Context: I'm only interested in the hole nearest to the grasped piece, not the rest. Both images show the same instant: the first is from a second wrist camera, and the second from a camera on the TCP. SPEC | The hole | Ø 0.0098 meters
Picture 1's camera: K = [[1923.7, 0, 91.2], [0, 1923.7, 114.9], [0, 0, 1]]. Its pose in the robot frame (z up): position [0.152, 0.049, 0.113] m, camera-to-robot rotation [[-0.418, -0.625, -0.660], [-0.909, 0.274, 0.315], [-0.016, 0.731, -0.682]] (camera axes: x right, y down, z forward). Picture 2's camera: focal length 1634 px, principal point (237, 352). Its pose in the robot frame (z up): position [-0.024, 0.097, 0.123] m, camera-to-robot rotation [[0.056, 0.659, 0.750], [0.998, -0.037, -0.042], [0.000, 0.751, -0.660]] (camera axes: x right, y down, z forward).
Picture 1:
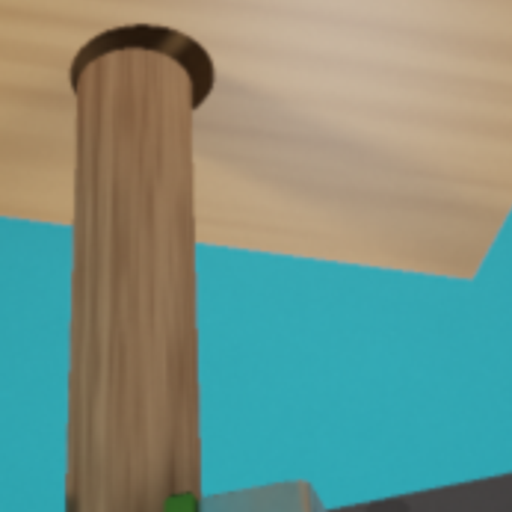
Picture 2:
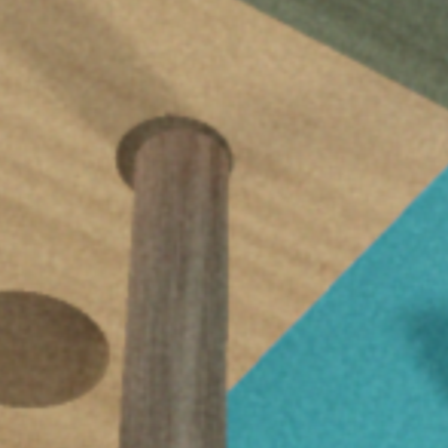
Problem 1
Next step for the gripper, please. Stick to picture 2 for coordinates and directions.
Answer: It's lined up and straight, so guide it straight in.
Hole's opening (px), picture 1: (142, 76)
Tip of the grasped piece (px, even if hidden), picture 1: (134, 82)
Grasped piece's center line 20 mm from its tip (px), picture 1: (133, 320)
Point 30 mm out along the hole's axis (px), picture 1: (143, 455)
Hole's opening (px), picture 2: (174, 161)
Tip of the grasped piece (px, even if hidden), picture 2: (182, 160)
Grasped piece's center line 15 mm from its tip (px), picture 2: (177, 293)
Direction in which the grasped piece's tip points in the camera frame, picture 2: [0.00, -0.75, 0.66]
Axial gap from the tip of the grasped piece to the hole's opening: 0.0 cm
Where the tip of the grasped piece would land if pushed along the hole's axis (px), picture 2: (182, 159)
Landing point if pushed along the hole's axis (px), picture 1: (134, 80)
